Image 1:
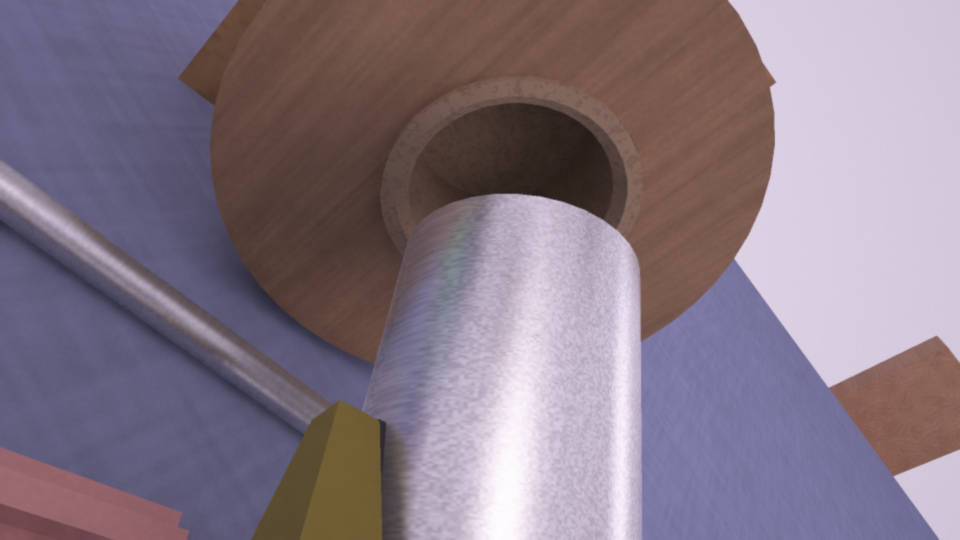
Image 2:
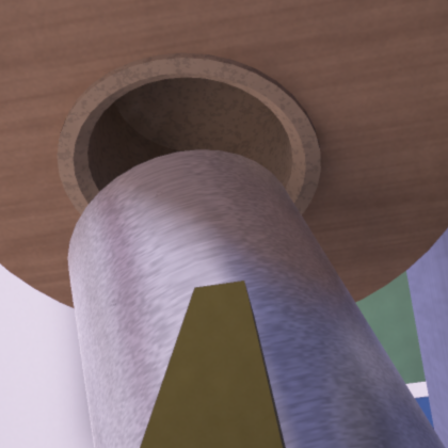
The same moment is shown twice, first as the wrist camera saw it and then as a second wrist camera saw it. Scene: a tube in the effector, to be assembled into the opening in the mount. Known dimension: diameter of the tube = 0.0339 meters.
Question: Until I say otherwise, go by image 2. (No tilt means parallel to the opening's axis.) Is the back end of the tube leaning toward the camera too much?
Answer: Yes

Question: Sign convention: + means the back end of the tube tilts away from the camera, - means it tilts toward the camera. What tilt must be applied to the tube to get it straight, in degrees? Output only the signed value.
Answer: +7

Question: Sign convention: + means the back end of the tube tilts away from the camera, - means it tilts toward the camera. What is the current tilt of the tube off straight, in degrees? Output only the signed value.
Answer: -7

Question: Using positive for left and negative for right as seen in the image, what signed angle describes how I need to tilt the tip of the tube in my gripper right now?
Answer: -15°

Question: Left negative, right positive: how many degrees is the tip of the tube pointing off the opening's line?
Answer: -15°

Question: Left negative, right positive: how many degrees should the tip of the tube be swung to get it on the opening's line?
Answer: 15°
